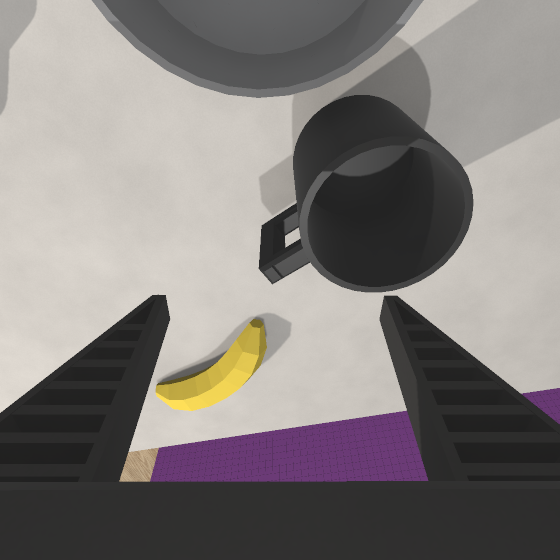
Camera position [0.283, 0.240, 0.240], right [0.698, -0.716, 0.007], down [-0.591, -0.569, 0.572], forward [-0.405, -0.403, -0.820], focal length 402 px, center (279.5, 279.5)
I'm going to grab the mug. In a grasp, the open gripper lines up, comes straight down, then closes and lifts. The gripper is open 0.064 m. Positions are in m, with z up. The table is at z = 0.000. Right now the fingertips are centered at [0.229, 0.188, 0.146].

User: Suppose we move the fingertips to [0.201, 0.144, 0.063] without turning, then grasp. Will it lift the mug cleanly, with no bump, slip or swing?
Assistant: No.
